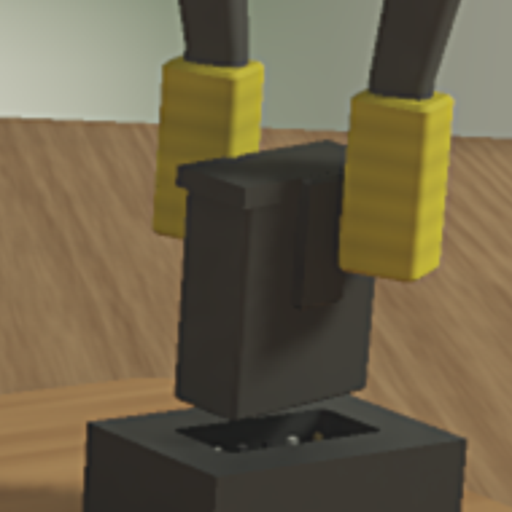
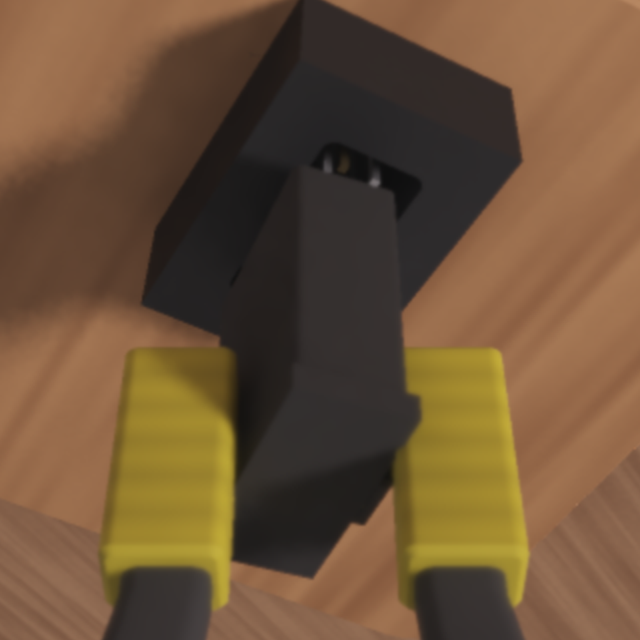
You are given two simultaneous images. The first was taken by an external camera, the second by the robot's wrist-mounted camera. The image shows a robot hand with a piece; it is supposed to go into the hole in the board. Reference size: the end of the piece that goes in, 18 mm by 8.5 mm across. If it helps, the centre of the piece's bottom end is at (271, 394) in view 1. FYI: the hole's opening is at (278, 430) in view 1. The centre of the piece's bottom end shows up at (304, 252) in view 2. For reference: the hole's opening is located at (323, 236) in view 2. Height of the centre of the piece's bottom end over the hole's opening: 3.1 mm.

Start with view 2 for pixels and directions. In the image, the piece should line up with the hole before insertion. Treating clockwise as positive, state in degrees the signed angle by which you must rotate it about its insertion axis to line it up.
+7°

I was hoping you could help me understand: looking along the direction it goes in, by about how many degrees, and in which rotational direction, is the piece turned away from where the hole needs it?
7° counterclockwise

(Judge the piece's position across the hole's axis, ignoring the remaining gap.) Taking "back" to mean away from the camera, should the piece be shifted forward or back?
back

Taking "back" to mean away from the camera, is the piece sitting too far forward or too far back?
too far forward

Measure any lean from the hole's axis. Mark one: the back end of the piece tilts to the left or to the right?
right

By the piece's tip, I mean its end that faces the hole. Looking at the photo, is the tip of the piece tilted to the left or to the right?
To the left.

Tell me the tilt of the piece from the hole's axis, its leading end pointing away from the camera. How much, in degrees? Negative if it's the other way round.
-3

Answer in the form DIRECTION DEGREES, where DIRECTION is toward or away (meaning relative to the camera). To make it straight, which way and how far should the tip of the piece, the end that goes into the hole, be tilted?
away 3

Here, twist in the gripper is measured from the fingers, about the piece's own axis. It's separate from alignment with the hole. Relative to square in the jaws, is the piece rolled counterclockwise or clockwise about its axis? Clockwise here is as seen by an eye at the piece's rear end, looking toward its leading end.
clockwise

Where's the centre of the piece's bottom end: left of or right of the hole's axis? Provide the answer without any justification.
left

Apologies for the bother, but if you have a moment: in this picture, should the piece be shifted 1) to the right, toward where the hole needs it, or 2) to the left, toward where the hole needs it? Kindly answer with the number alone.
1
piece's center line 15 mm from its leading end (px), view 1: (282, 240)
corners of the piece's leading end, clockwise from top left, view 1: (169, 398), (306, 366), (370, 389), (233, 423)
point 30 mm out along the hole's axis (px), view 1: (300, 115)
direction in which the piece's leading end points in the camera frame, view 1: [-0.08, 0.94, 0.32]
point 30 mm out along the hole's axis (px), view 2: (312, 545)
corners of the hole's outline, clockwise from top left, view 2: (329, 138), (427, 182), (318, 325), (225, 287)
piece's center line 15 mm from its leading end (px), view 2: (303, 401)
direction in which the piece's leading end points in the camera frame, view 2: [0.00, -0.61, 0.80]
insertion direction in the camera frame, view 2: [0.03, -0.56, 0.83]
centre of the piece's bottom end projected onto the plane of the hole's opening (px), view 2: (306, 227)
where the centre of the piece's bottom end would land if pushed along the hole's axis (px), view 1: (268, 425)

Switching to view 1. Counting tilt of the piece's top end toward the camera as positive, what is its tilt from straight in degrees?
4°

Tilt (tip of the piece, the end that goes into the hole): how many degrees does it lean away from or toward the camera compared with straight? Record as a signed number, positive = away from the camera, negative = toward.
4°
